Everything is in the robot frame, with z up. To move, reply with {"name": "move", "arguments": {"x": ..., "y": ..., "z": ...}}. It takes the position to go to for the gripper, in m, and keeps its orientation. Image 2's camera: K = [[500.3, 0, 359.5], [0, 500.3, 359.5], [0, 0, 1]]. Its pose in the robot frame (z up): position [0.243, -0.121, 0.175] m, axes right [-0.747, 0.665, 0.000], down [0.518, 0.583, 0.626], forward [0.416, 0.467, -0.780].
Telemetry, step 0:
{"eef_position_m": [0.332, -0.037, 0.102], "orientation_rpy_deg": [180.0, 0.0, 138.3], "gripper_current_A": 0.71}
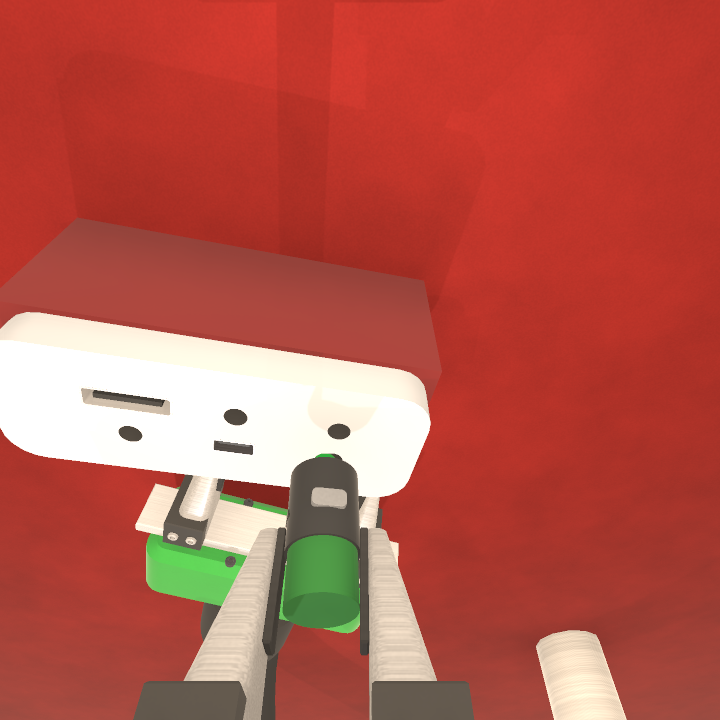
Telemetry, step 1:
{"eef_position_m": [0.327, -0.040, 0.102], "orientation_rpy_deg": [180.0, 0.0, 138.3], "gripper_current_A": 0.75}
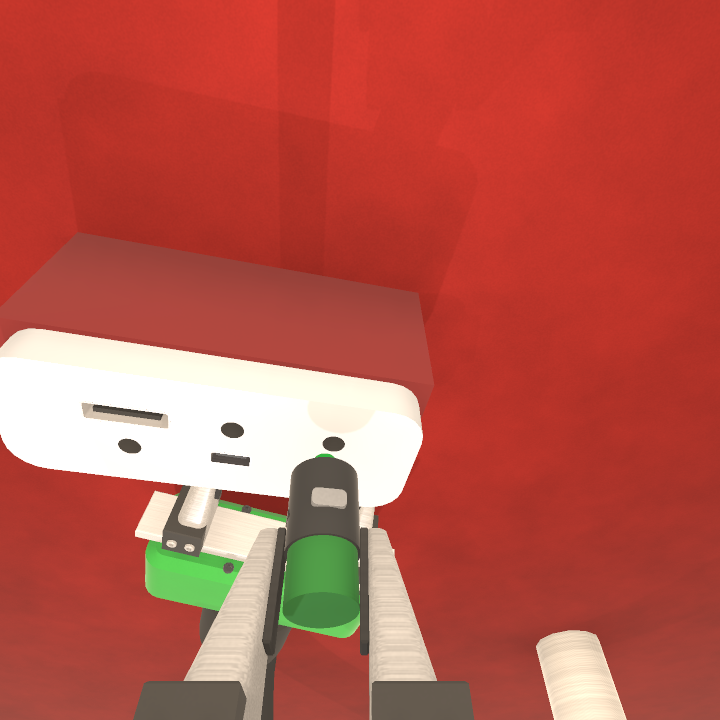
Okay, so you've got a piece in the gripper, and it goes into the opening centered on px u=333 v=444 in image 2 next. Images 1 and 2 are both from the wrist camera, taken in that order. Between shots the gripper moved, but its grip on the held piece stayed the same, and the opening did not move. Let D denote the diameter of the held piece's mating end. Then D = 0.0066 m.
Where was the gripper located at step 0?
[0.332, -0.037, 0.102]
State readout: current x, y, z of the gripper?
[0.327, -0.040, 0.102]
